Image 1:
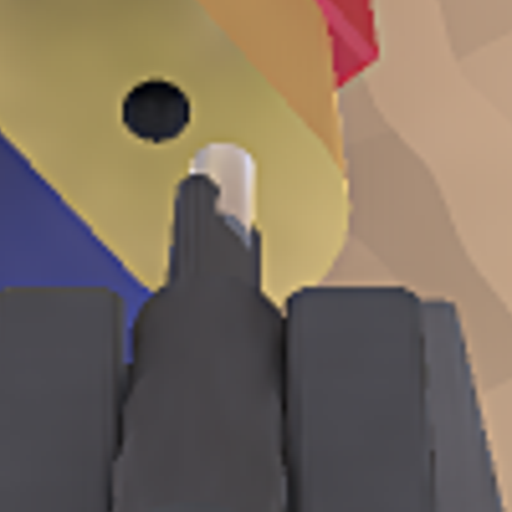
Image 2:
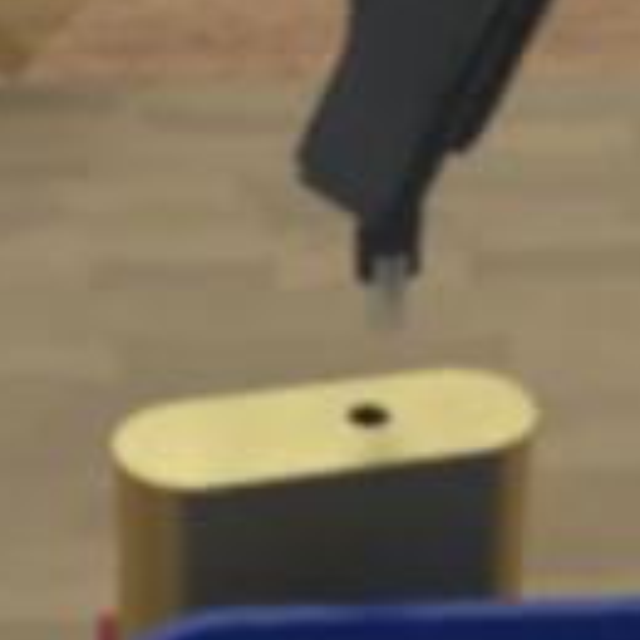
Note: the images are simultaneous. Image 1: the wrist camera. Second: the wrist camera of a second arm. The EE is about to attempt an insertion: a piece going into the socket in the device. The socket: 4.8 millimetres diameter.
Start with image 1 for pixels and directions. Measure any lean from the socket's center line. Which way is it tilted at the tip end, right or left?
right

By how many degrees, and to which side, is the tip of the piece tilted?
2° to the right

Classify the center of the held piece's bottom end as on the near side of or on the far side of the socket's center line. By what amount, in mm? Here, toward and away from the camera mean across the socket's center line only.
0 mm

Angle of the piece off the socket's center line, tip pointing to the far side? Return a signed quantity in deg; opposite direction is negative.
0
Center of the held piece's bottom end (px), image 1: (222, 170)
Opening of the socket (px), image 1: (156, 111)
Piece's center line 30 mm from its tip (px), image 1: (202, 447)
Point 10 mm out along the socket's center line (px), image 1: (153, 184)
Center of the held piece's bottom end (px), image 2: (386, 325)
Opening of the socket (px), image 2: (368, 416)
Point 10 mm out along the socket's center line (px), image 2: (372, 332)
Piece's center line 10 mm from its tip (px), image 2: (388, 241)
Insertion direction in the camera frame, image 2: [0.02, 0.79, 0.61]
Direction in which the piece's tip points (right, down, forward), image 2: [0.04, 0.77, 0.64]
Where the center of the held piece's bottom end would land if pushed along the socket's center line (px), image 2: (383, 395)
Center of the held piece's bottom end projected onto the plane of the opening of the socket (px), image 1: (221, 109)

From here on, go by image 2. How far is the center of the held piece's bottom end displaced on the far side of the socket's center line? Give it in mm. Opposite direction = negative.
4

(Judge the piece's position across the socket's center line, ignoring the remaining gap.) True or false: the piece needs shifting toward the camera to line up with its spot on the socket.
True
